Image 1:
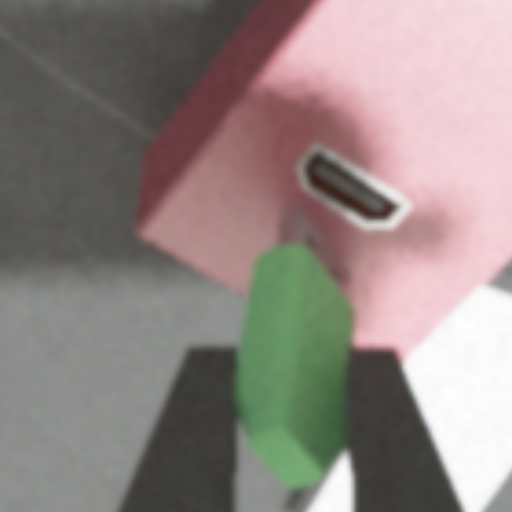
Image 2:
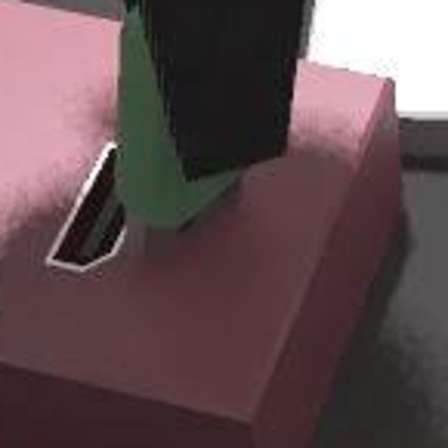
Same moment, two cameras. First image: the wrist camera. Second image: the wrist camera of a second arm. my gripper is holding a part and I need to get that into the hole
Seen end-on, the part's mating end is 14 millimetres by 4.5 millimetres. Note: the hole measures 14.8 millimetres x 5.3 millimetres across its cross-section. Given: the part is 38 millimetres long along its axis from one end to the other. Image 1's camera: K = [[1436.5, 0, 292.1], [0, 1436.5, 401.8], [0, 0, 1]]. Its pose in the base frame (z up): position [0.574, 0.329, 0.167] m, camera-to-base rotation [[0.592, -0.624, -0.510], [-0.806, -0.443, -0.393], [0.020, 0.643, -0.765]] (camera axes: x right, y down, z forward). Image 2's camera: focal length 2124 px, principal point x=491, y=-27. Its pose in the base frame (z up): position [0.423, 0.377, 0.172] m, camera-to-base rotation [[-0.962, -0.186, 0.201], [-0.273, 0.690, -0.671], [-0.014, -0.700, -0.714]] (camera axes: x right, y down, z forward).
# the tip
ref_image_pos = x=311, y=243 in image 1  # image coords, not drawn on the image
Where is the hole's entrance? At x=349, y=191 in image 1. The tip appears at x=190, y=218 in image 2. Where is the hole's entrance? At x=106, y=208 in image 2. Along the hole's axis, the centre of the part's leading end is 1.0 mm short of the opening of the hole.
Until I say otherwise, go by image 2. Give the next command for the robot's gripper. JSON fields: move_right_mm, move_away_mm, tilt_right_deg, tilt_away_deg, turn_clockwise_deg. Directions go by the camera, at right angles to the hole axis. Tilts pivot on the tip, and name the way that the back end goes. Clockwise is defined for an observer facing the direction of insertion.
{"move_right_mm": -7.9, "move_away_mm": 4.4, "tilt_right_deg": -8, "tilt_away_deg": 5, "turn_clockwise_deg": -22}
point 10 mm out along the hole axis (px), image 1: x=353, y=233
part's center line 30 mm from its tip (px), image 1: x=292, y=407
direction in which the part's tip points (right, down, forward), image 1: [0.09, -0.74, 0.67]
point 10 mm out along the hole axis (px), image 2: x=91, y=144
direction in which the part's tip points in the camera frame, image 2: [-0.15, 0.65, 0.74]
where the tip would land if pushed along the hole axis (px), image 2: x=191, y=224
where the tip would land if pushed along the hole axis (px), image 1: x=311, y=239
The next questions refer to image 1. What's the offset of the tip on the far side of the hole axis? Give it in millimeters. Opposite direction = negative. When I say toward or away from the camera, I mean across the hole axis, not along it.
7.1
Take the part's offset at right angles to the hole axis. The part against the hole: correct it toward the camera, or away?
toward the camera
